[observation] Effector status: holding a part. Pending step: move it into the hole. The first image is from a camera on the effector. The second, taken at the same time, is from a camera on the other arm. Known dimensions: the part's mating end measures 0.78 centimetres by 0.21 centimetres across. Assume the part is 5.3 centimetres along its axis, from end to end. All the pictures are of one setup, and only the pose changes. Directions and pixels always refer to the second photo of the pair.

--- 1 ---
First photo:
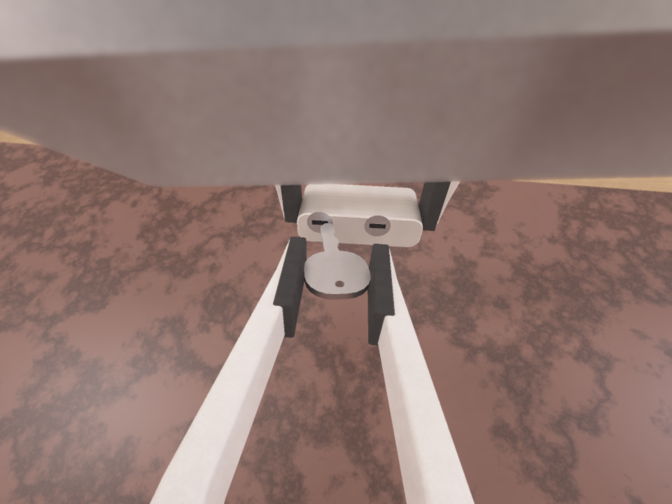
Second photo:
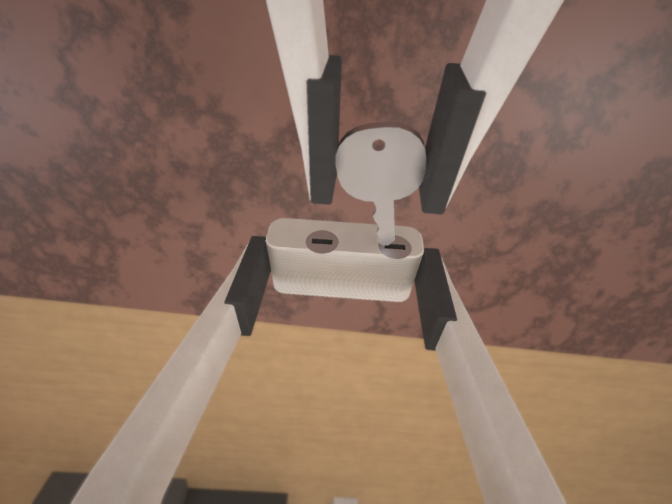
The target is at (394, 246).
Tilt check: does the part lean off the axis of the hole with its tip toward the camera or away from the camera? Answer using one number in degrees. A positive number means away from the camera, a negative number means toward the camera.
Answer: +7
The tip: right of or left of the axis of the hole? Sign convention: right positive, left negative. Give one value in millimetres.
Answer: -4.1
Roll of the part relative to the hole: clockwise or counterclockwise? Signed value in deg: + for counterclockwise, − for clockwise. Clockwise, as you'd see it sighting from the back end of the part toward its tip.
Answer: -2
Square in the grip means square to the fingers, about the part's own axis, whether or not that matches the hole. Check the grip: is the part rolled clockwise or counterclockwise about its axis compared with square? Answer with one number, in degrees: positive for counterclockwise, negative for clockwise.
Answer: 0
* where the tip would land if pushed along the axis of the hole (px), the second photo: (384, 246)
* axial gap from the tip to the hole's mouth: 1.5 mm

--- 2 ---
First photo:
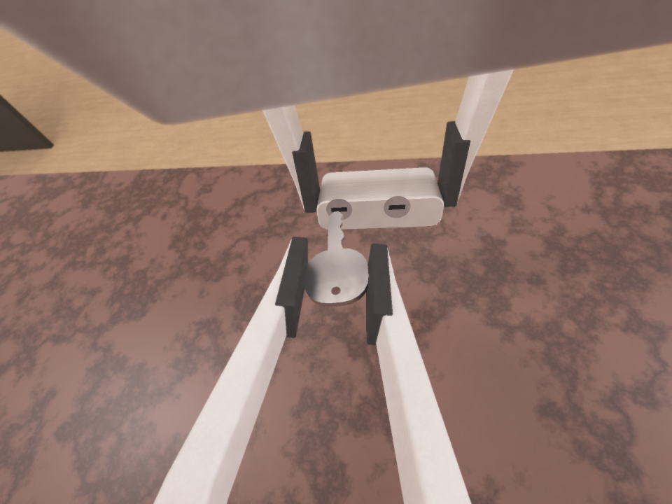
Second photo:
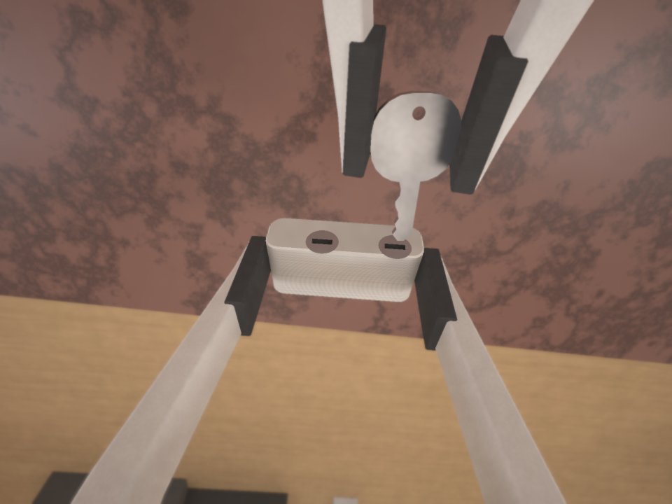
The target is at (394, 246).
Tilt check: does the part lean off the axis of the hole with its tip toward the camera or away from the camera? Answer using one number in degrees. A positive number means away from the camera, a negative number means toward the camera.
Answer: -9
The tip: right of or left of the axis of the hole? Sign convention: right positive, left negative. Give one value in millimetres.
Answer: +1.3
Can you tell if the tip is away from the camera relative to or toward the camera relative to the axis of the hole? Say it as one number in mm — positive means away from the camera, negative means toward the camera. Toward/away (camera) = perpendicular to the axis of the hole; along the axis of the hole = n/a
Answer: -2.6
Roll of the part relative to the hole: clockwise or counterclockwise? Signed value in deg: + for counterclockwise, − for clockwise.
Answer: +4
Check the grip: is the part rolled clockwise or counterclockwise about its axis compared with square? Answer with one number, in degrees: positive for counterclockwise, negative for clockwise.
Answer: +13
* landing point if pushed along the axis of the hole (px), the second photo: (397, 251)
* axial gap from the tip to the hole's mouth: 7.1 mm

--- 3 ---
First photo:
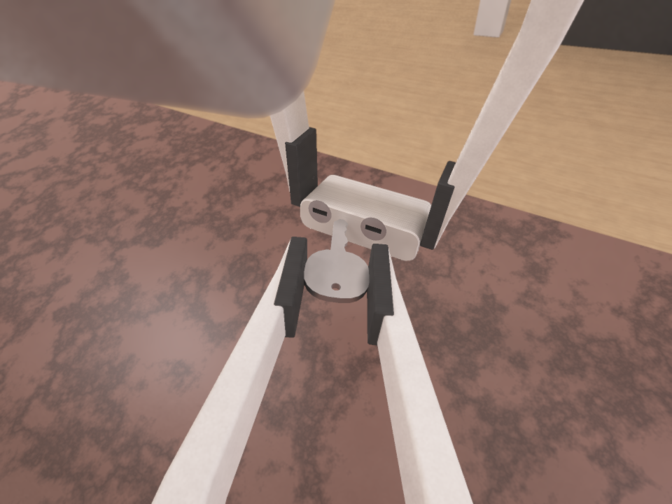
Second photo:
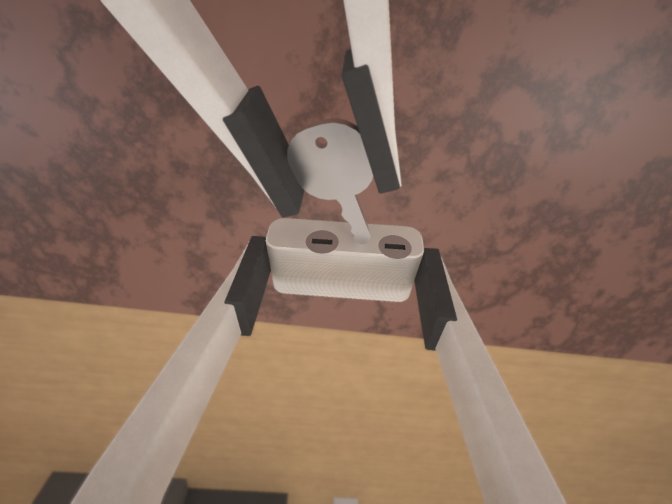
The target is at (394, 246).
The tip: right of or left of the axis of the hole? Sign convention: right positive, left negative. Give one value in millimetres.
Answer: -13.0
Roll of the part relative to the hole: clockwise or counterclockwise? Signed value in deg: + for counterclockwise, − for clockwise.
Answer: -4
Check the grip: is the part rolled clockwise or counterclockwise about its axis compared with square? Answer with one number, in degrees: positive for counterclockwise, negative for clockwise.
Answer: -4
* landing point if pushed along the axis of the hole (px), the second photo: (363, 243)
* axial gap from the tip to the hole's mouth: 0.6 mm
